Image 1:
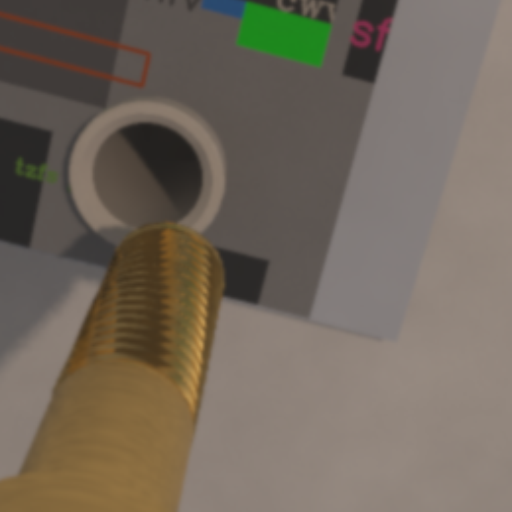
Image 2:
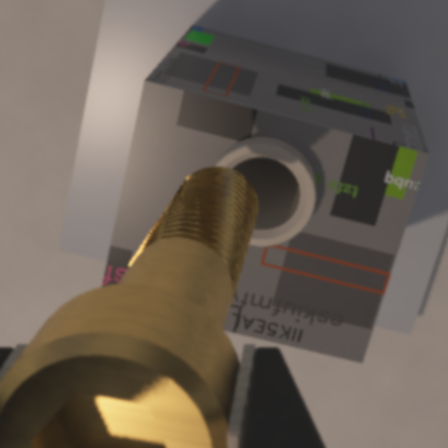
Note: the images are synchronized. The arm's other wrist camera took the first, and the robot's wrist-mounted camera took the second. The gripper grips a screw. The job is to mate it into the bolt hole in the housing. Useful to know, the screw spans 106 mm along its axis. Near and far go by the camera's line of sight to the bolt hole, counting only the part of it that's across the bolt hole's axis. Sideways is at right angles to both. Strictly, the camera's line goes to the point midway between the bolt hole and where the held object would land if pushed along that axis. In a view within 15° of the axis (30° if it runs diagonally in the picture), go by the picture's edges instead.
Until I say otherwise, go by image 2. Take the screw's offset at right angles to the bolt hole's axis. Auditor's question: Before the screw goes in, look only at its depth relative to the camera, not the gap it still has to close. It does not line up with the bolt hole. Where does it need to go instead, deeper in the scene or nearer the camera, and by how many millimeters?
Deeper in the scene, 6.8 mm

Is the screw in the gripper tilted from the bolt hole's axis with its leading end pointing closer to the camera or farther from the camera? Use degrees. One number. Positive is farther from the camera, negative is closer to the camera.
4.1

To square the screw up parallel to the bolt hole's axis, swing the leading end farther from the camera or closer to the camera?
closer

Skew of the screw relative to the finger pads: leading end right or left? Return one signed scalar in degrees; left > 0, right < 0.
-0.4

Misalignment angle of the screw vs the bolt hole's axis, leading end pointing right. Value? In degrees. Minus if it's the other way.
1.6

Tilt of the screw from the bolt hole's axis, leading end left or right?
right

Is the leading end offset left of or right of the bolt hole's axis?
left

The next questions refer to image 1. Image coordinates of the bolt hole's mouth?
[146, 179]

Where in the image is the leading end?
[168, 273]

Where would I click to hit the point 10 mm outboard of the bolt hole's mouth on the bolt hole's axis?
[138, 192]

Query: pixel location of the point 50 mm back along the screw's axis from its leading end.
[122, 418]

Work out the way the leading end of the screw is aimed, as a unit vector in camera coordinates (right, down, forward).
[-0.01, -0.39, 0.92]

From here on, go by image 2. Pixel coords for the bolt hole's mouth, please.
[260, 196]

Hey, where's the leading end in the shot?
[217, 204]

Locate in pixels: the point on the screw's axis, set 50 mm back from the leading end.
[181, 283]

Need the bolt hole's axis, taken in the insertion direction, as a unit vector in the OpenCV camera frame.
[0.00, -0.32, 0.95]

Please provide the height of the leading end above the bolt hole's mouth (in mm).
29.8 mm

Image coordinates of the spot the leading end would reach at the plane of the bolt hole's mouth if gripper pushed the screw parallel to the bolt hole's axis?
[231, 164]

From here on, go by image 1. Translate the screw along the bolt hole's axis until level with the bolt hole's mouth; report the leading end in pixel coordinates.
[188, 225]

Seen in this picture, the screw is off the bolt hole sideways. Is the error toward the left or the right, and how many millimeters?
Toward the right, 11.2 mm
